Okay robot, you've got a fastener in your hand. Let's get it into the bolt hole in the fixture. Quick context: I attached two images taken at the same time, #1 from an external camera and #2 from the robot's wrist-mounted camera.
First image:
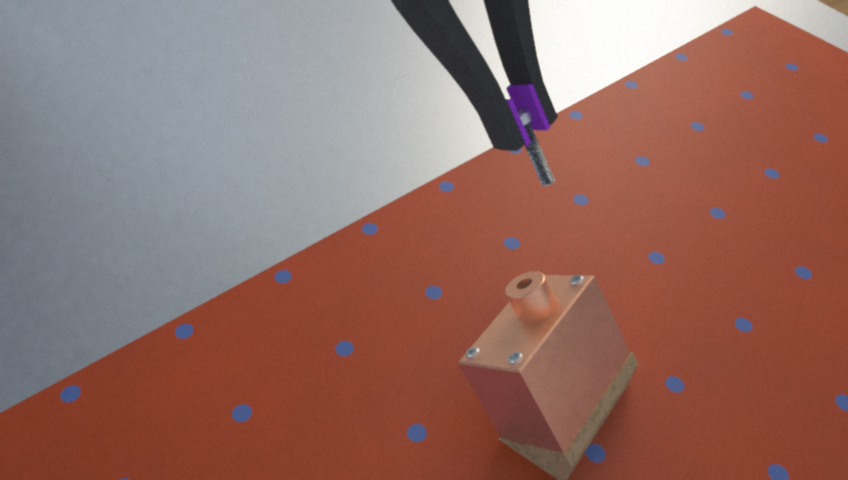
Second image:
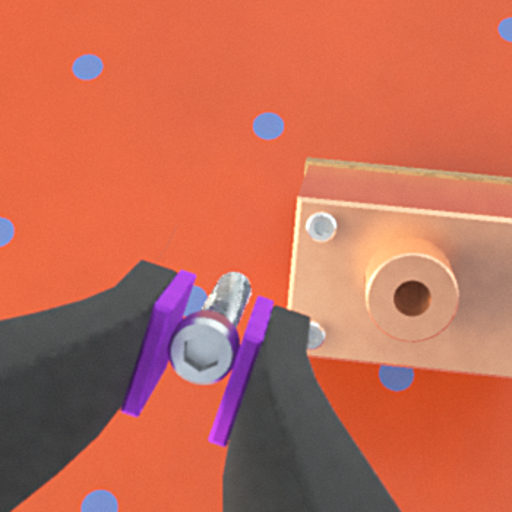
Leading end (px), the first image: (548, 182)
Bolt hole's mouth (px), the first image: (524, 283)
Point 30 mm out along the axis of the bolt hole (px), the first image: (494, 225)
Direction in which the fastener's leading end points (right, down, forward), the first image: [0.44, 0.82, 0.38]
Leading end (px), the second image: (234, 288)
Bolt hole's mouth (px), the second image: (412, 298)
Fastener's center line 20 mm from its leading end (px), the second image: (216, 324)
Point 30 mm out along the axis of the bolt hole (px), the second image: (422, 350)
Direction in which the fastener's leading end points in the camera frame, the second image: [0.07, -0.21, 0.98]
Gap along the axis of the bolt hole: 29.1 mm
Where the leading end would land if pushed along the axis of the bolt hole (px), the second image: (252, 247)
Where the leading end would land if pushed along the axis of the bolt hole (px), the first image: (574, 238)
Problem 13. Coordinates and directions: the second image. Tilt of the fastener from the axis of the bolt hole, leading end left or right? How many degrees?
0°
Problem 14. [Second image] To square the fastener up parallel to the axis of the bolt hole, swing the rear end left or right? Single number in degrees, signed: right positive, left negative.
0
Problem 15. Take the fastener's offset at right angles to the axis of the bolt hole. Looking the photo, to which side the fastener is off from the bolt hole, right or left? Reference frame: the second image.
Left
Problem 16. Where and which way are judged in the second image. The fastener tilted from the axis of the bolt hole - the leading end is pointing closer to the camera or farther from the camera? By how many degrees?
1° farther
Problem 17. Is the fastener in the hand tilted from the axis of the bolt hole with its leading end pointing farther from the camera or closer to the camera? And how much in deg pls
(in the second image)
1° farther
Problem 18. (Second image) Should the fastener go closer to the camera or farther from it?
Farther
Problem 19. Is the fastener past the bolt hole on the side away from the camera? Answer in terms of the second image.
No
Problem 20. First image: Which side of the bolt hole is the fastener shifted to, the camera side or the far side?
The far side, 17.6 mm.
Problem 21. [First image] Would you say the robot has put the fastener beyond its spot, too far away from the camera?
Yes
